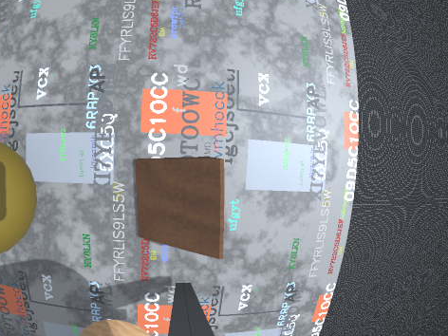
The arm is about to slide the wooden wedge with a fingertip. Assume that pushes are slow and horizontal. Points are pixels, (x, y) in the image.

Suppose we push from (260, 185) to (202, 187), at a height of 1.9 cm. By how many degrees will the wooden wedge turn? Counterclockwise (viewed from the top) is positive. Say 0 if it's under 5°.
6
